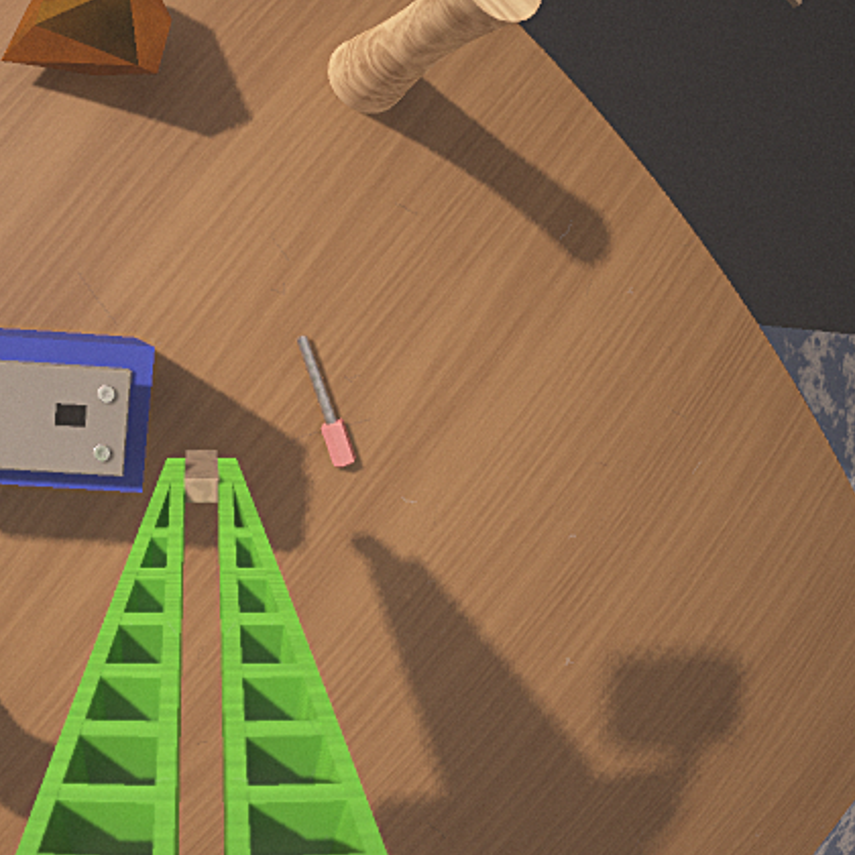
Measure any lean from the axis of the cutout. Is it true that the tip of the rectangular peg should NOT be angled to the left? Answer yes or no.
no
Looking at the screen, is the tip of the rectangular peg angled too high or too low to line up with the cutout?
Too high
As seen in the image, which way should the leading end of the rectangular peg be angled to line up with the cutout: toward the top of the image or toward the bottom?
bottom
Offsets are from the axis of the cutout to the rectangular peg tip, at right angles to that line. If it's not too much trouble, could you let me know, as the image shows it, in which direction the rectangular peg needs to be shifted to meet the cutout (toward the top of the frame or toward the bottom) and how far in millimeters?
Toward the top of the frame, 11.0 mm
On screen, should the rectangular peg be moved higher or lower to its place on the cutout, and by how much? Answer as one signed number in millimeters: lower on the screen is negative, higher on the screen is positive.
+11.0 mm
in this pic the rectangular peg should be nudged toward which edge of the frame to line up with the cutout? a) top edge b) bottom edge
a
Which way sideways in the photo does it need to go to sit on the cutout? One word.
left
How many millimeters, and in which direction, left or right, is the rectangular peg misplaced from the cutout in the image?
30.2 mm, right
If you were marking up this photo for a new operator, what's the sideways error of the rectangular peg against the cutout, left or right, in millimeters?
Right, 30.2 mm
